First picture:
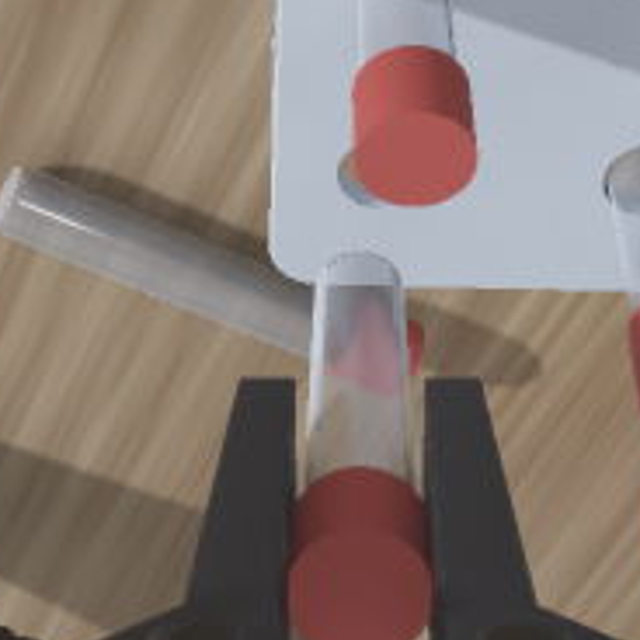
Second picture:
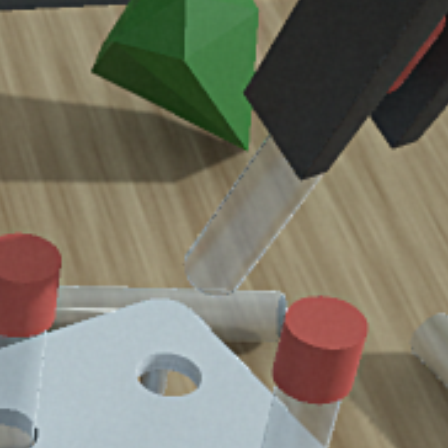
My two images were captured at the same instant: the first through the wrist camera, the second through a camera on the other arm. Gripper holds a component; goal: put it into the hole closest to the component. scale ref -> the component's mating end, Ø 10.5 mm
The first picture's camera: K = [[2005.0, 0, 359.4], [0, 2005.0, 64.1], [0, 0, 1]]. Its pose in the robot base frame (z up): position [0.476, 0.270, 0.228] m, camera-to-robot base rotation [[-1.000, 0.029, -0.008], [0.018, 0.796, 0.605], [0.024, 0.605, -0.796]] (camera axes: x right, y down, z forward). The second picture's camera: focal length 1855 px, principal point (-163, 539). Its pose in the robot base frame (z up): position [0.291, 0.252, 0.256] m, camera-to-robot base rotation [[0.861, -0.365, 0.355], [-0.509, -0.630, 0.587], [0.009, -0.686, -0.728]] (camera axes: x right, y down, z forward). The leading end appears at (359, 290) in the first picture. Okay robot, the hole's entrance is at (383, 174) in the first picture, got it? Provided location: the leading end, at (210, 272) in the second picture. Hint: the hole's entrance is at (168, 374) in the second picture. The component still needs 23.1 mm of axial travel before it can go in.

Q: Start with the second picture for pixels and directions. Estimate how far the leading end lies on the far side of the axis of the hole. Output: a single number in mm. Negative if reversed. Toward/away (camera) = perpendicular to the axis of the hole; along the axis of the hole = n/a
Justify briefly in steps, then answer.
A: The second picture: leading end at (210, 272), hole at (168, 374)
The first picture: leading end at (359, 290), hole at (383, 174)
Let g be the gap along the axis, d the offset away from the second picture's camera, and s the offset to the right in the second picture
s ≈ 3.8 mm
In the second picture it looks 18.2 mm out along the axis: 0.76 g + 0.65 d = 18.2
In the first picture it looks -3.5 mm across the axis (right is positive): -0.72 d - 0.69 s = -3.5
Solving: g = 22.9 mm, d = 1.2 mm
=> 1.2
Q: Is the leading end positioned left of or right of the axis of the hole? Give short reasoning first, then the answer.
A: Leading end at (210, 272), hole at (168, 374)
Gap along the axis ≈ 23.1 mm
Pushed straight in, it lands at (190, 374)
Its miss has a component of 21.4 px right
Scale that way ≈ 5.65 px/mm
Offset = 21.4 / 5.65 = 3.8 mm
=> Right
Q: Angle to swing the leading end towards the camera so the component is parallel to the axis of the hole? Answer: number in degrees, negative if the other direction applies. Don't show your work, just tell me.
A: 15
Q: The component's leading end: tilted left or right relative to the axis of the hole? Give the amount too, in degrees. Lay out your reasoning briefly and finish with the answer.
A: Leading end at (210, 272)
30 mm back along its center line: (285, 169)
If it were straight, that would be at (240, 123)
The difference has a component of 52.5 px right
At about 6.46 px/mm, that's 52.5 / 6.46 = 8.1 mm
Its back end leans asin(8.1 / 30) = 16° that way, so its leading end points left
=> Left, 16°
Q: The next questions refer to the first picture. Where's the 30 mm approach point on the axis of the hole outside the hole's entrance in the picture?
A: (392, 343)
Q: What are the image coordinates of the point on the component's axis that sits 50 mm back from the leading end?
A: (359, 493)
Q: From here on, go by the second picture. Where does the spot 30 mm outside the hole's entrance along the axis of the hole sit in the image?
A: (193, 240)
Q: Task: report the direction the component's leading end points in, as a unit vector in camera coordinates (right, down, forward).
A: [-0.21, 0.41, 0.89]
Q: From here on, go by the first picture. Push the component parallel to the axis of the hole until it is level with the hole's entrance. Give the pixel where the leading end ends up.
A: (355, 163)
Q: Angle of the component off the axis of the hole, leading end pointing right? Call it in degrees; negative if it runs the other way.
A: 1
